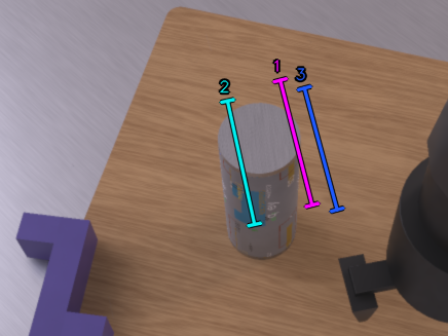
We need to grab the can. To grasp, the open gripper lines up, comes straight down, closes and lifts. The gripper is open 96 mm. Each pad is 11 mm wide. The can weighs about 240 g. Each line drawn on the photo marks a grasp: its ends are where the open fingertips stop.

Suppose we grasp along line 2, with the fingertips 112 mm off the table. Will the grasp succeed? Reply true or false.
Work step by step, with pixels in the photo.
Open fingertips: (227, 100) and (254, 224)
Way in: clear.
The fingers overlap it by 22 mm from their tips.
Width at the pads: 50 mm
Once gripped, the pads press on it about 5° from head-on.
Weight: about 240 g
Center of mass: (260, 187), 13 mm horizontally from the middle of where it's gripped
The pads can hold that.
Answer: true
